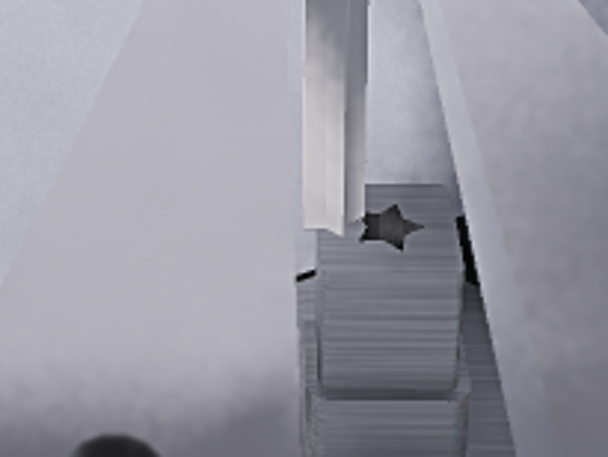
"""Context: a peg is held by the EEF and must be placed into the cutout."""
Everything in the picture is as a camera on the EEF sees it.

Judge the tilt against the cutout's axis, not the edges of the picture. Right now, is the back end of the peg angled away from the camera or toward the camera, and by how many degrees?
Away from the camera, 3.7 degrees

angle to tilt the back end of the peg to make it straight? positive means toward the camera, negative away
+3.7°

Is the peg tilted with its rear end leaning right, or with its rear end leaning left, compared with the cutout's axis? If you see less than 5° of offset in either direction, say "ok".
ok

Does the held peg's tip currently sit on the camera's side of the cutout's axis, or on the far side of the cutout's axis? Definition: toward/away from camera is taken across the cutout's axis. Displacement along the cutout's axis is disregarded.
camera's side
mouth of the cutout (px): [387, 226]
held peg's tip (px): [330, 220]
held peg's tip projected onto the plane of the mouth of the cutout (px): [329, 295]
